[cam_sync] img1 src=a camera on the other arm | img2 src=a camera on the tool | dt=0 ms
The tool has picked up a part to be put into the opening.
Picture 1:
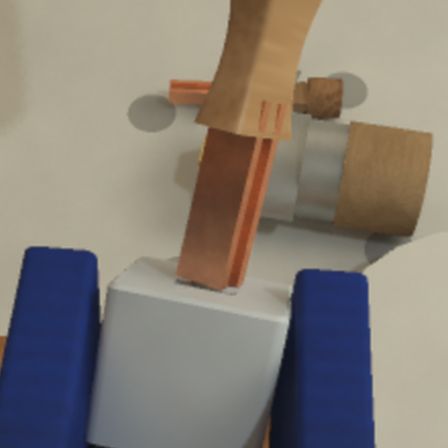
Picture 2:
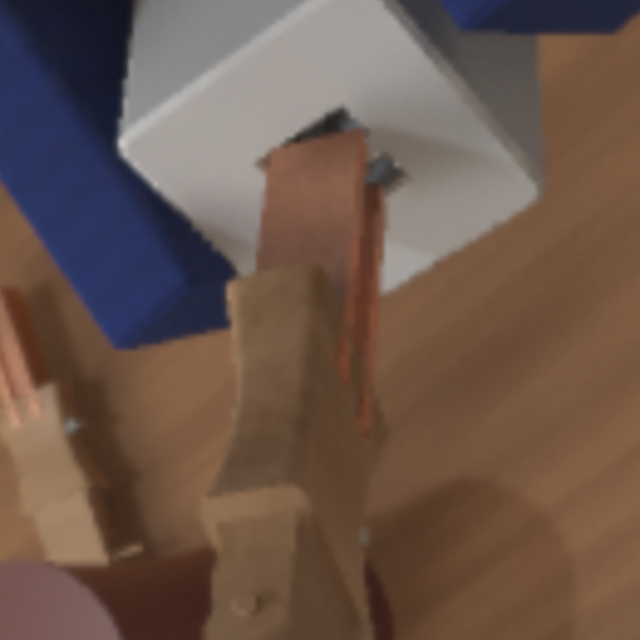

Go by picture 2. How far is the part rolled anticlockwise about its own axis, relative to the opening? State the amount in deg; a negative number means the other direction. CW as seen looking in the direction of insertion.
-21
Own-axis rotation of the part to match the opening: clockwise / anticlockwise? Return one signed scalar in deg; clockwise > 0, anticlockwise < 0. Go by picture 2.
-21
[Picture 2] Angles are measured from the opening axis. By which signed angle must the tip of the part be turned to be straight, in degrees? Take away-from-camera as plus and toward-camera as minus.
+2°
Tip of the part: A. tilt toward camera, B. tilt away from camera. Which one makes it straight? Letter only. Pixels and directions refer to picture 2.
B
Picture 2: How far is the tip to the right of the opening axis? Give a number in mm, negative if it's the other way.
0
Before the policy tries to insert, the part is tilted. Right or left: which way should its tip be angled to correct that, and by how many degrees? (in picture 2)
Left, 2 degrees
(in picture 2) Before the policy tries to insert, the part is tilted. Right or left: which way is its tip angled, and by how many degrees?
Right, 2 degrees
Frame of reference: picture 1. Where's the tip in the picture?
[209, 281]
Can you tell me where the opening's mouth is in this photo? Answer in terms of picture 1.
[207, 283]
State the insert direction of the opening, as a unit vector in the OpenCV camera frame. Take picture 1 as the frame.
[-0.18, 0.94, 0.29]
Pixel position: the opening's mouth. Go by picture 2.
[332, 171]
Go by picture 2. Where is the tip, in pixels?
[329, 174]
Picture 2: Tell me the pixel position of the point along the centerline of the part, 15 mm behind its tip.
[308, 387]
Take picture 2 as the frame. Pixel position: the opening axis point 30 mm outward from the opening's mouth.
[316, 618]
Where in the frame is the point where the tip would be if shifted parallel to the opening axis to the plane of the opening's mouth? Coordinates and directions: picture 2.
[329, 170]
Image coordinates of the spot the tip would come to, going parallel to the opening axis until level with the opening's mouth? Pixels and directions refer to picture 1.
[208, 284]
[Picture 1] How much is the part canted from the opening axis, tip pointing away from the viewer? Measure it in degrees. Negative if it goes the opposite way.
0
